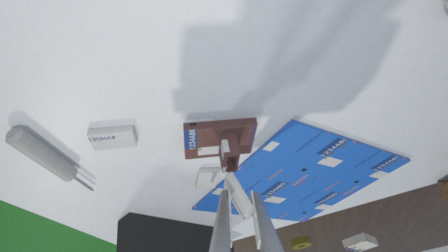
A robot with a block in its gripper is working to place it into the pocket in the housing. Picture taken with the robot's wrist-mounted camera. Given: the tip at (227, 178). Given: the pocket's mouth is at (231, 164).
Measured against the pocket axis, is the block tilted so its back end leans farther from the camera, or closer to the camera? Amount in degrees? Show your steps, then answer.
Tip at (227, 178)
20 mm back along its center line: (244, 207)
If it were straight, that would be at (233, 211)
The difference has a component of 0.8 px farther from the camera
At about 0.71 px/mm, that's 0.8 / 0.71 = 1.1 mm
Its back end leans asin(1.1 / 20) = 3° that way, so its tip points closer to the camera
=> Farther, 3°

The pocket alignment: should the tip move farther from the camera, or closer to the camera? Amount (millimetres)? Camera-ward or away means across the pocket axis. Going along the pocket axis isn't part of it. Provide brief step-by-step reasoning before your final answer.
Tip at (227, 178), pocket at (231, 164)
Gap along the axis ≈ 5.5 mm
Pushed straight in, it lands at (225, 170)
Its miss has a component of 5.1 px farther from the camera
Scale that way ≈ 0.85 px/mm
Offset = 5.1 / 0.85 = 6.0 mm
=> Closer, 6.0 mm

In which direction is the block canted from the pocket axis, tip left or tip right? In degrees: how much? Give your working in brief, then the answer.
Tip at (227, 178)
20 mm back along its center line: (244, 207)
If it were straight, that would be at (233, 211)
The difference has a component of 11.9 px right
At about 1.82 px/mm, that's 11.9 / 1.82 = 6.5 mm
Its back end leans asin(6.5 / 20) = 19° that way, so its tip points left
=> Left, 19°

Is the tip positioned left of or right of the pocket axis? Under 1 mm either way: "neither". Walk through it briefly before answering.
Tip at (227, 178), pocket at (231, 164)
Gap along the axis ≈ 5.5 mm
Pushed straight in, it lands at (225, 170)
Its miss has a component of 6.3 px left
Scale that way ≈ 1.7 px/mm
Offset = 6.3 / 1.7 = 3.7 mm
=> Left

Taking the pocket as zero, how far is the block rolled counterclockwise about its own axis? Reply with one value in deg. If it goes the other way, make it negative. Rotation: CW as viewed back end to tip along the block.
0
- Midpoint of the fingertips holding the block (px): (240, 193)
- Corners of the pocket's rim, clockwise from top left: (227, 157), (236, 156), (234, 170), (225, 171)
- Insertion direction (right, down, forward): [-0.15, -0.78, 0.61]
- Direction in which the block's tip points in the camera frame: [-0.47, -0.70, 0.53]
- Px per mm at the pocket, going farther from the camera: 0.9
